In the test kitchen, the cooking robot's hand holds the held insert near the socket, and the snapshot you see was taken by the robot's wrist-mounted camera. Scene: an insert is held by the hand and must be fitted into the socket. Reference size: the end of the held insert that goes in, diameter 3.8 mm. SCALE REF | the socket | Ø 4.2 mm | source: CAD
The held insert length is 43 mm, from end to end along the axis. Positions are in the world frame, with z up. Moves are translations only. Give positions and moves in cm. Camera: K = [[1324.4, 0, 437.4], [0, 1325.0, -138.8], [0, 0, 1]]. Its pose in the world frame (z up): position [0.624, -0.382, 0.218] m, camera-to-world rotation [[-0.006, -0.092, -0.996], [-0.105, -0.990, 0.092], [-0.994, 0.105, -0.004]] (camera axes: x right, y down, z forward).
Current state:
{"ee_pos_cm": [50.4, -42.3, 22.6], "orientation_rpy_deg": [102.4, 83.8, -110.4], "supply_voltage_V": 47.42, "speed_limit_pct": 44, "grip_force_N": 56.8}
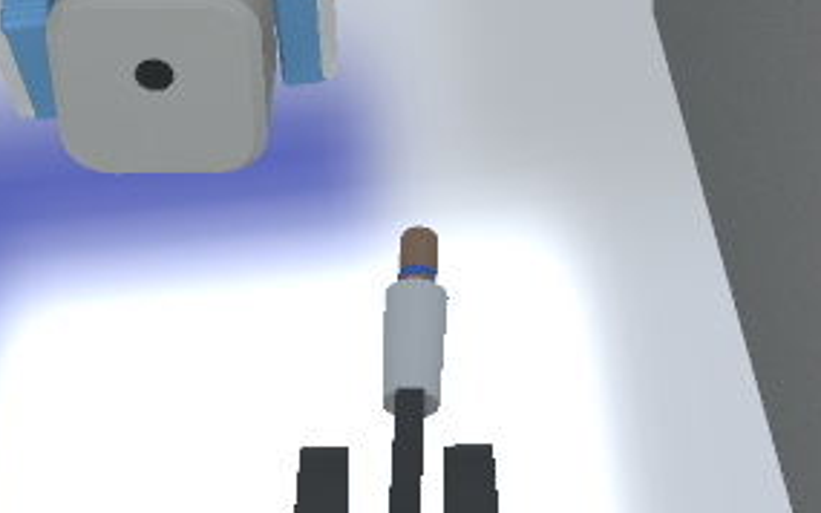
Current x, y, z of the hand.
[50.4, -42.3, 22.6]
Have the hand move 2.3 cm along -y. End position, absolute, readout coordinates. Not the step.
[50.4, -44.6, 22.6]
